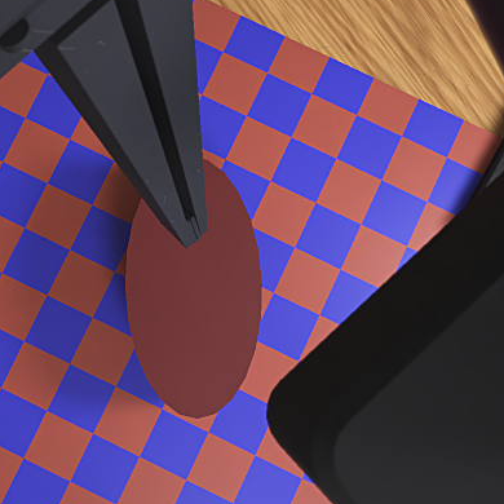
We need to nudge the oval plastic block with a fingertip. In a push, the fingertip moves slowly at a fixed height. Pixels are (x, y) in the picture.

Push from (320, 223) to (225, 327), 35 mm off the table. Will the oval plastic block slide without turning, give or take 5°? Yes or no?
No
